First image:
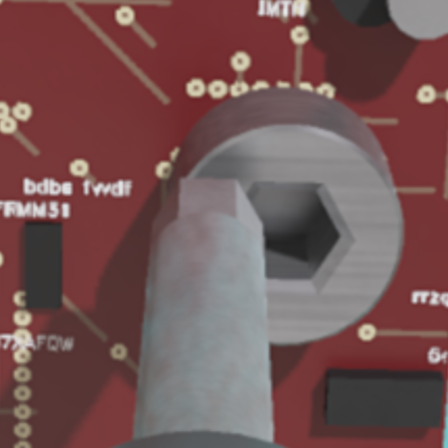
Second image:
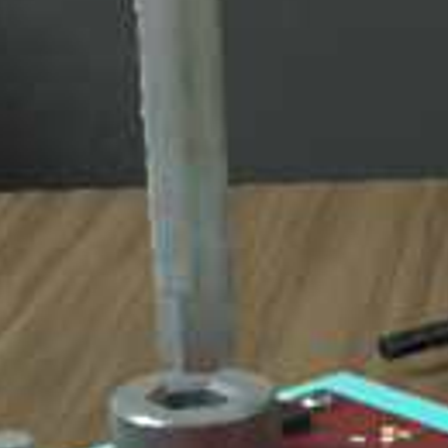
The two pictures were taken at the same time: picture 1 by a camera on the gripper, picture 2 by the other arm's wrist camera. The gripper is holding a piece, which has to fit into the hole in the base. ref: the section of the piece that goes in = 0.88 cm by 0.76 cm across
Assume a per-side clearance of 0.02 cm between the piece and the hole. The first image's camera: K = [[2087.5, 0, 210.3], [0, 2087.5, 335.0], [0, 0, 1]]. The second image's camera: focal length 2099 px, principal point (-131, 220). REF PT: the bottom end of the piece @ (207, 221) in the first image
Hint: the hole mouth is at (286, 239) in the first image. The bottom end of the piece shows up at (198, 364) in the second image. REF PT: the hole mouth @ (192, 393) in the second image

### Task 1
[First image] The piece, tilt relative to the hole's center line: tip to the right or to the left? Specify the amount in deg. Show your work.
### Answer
Tip at (207, 221)
30 mm back along its center line: (204, 373)
If it were straight, that would be at (215, 374)
The difference has a component of 11.3 px to the left
At about 14.9 px/mm, that's 11.3 / 14.9 = 0.8 mm
Its back end leans asin(0.8 / 30) = 2° that way, so its tip points to the right
So: right, 2°

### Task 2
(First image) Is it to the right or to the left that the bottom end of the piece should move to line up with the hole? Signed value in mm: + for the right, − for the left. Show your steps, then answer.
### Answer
Tip at (207, 221), hole at (286, 239)
Gap along the axis ≈ 6.2 mm
Pushed straight in, it lands at (206, 195)
Its miss has a component of 75.3 px to the left
Scale that way ≈ 11.99 px/mm
Offset = 75.3 / 11.99 = 6.3 mm
So: +6.3

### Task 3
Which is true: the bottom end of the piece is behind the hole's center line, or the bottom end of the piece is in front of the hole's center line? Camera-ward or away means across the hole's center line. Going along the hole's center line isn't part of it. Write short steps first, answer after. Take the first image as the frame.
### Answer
The first image: tip at (207, 221), hole at (286, 239)
The second image: tip at (198, 364), hole at (192, 393)
Let g be the gap along the axis, d the offset away from the first image's camera, and s the offset to the right in the first image
s ≈ -6.3 mm
In the first image it looks -2.4 mm out along the axis: 0.35 g + 0.93 d + 0.05 s = -2.4
In the second image it looks 3.3 mm out along the axis: 0.94 g + 0.23 d + 0.24 s = 3.3
Solving: g = 6.2 mm, d = -4.6 mm
So: in front

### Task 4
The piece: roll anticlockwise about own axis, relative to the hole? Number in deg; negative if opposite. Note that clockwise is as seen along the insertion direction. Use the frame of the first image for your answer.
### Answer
+1
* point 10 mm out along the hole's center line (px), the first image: (293, 283)
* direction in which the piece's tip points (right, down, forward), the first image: [0.01, -0.39, 0.92]
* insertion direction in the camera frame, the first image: [-0.02, -0.39, 0.92]
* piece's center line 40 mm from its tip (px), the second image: (178, 19)
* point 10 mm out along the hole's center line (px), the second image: (186, 313)
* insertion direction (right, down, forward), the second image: [0.11, 0.96, 0.24]
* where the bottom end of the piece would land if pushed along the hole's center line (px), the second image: (202, 415)

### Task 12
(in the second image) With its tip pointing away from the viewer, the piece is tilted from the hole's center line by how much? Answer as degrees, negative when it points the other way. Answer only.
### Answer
+1
